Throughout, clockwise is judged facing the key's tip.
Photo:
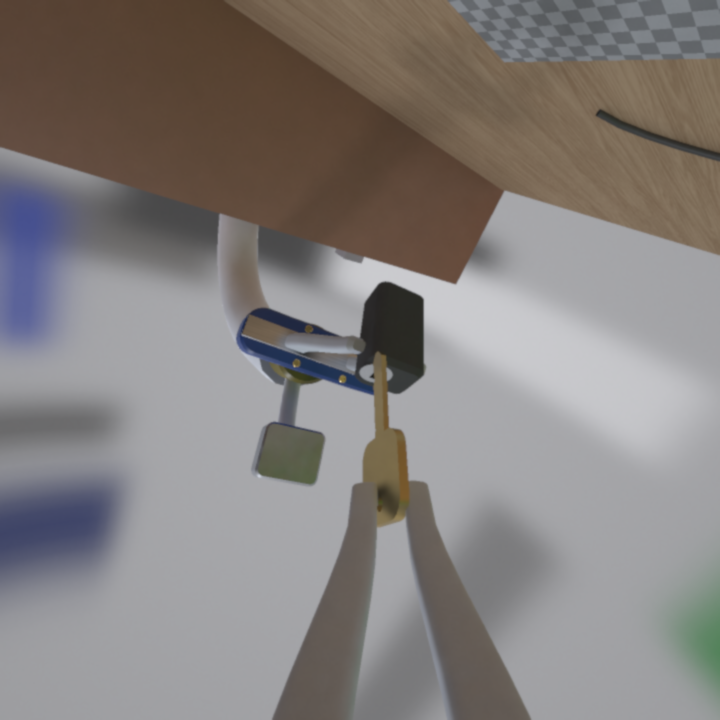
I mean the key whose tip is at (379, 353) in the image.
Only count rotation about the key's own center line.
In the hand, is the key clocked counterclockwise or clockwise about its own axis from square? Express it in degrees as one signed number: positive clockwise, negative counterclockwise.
-27

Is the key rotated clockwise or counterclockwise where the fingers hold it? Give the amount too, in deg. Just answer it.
Counterclockwise, 27°
